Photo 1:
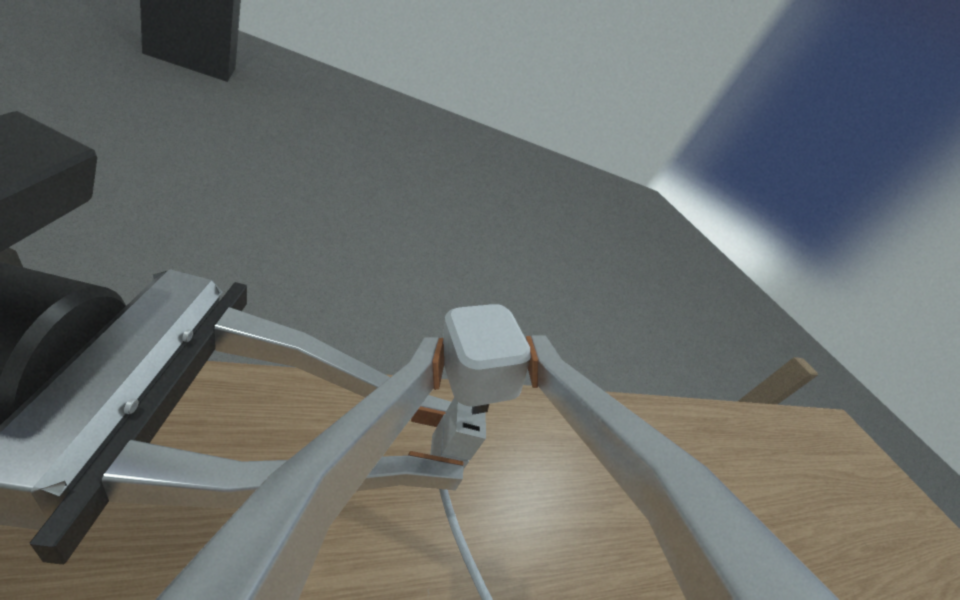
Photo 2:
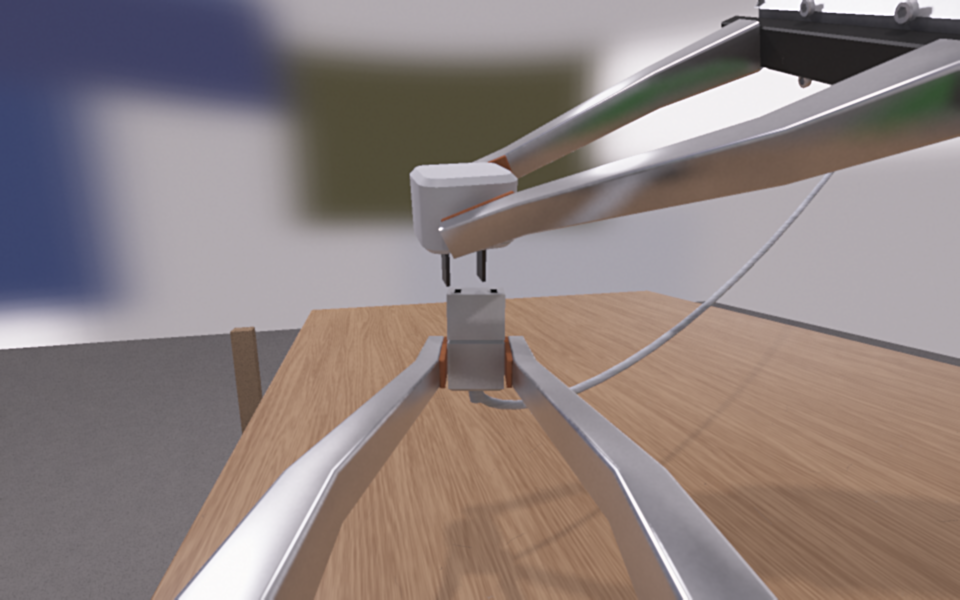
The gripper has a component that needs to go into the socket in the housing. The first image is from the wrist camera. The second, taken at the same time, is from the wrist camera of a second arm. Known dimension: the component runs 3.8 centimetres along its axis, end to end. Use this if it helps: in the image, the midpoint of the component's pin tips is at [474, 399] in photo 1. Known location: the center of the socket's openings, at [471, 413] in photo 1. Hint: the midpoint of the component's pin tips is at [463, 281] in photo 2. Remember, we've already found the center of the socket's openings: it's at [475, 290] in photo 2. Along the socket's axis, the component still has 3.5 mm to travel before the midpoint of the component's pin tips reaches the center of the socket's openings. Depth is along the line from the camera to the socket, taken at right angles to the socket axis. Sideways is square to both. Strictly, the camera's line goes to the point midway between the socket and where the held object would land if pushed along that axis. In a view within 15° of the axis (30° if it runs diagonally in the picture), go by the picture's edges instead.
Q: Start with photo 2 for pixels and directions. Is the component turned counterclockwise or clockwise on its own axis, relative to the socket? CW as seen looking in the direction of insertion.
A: Counterclockwise
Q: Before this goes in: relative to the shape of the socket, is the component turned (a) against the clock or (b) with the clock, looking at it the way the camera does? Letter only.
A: a
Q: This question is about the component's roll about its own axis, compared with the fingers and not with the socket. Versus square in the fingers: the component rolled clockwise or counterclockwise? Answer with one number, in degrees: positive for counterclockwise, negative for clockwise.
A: +17
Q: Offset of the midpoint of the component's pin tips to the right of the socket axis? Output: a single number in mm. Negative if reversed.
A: -4.2
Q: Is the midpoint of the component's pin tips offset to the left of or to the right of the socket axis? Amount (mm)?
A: Left, 4.2 mm
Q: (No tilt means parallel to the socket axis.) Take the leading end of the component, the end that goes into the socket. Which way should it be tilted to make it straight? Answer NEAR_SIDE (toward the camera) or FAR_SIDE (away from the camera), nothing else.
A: NEAR_SIDE
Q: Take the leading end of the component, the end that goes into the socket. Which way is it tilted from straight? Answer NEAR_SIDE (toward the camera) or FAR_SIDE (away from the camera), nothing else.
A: FAR_SIDE
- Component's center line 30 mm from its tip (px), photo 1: [484, 346]
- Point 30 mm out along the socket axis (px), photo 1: [502, 365]
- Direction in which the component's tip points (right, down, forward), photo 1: [-0.13, 0.78, 0.61]
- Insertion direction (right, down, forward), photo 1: [-0.38, 0.73, 0.57]
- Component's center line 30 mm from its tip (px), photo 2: [462, 195]
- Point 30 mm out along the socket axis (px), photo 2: [475, 203]
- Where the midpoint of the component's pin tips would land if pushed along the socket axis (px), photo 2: [464, 290]
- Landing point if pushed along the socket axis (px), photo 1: [471, 404]
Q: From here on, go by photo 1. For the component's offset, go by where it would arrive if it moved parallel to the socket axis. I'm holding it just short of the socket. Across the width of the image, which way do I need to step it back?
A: To the right.
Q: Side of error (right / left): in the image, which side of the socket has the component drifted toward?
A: Left
